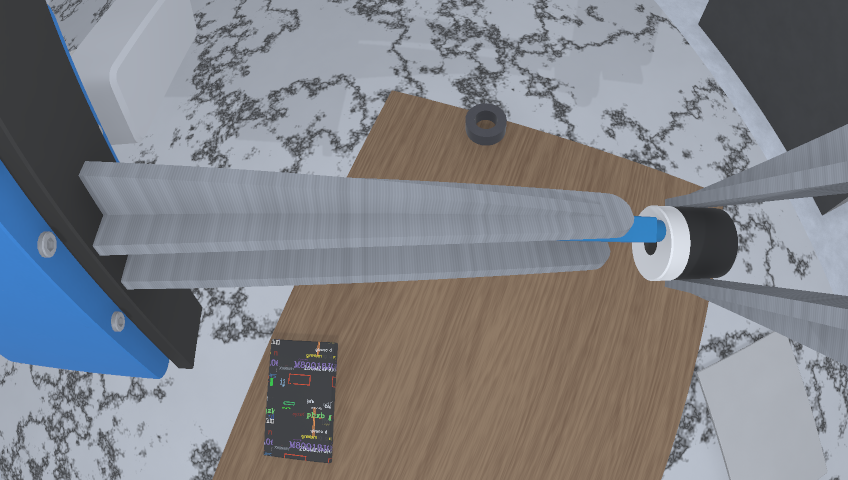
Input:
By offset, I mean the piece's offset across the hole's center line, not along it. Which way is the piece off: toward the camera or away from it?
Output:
Toward the camera, 5 mm.

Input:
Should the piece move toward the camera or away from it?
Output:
away

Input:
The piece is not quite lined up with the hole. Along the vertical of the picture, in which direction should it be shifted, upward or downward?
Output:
Downward
